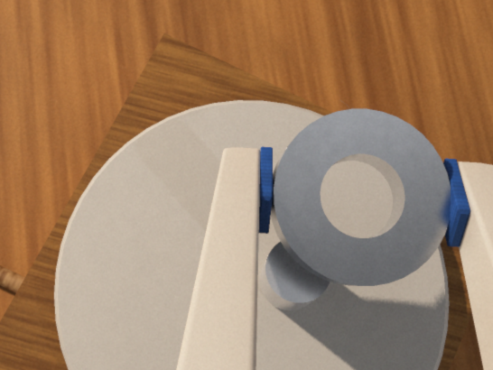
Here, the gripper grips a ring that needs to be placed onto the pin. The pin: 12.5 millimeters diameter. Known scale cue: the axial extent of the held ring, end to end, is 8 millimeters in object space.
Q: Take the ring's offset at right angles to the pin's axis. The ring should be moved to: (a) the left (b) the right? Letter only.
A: a

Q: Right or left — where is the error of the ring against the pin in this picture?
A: Right

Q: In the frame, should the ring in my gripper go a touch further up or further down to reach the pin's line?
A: down

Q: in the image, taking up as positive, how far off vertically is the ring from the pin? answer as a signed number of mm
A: +11.7 mm

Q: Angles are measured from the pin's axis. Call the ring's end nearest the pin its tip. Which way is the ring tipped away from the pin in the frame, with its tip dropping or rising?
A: rising

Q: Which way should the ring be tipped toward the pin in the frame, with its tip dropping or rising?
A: dropping

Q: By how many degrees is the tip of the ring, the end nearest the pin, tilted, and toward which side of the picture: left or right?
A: 2° to the left

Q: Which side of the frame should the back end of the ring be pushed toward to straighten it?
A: Left
